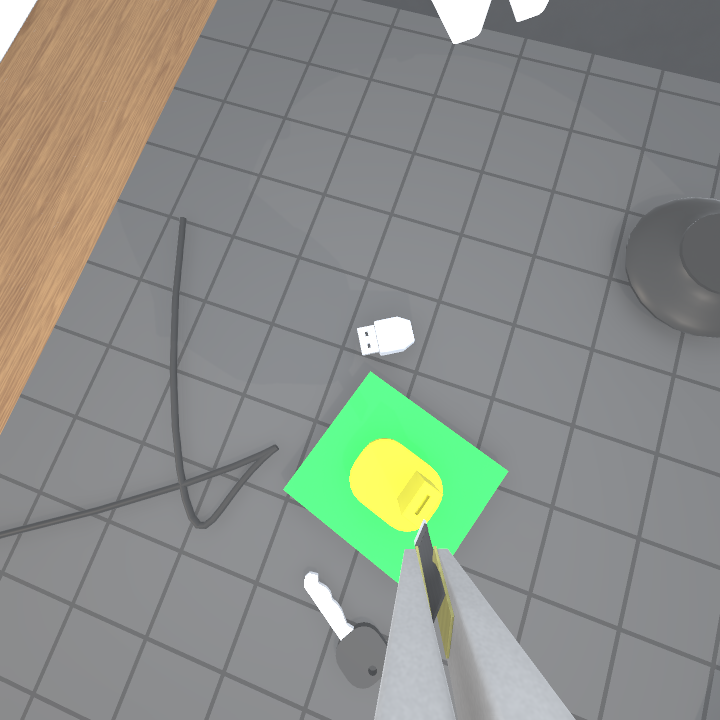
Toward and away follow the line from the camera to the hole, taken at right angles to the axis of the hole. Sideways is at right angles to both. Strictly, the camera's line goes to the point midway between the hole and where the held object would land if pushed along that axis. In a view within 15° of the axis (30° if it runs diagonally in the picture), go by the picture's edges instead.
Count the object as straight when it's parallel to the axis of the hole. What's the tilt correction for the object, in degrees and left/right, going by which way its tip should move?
4° left
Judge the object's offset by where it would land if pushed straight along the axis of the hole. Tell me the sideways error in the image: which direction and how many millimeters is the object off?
Left, 4.4 mm
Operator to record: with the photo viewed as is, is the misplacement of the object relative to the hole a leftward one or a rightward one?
Leftward
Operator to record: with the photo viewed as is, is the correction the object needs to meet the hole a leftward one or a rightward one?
Rightward
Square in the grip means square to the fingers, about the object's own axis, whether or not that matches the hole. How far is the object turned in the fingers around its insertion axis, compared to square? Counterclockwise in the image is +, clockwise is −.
-25°
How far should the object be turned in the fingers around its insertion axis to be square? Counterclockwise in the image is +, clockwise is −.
25°
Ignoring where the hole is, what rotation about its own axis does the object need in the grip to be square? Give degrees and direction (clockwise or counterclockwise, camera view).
25° counterclockwise
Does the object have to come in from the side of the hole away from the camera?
Yes
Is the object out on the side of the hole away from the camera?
Yes
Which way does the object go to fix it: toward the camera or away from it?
Toward the camera, 4.1 mm.
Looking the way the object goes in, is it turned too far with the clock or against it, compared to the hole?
Against it
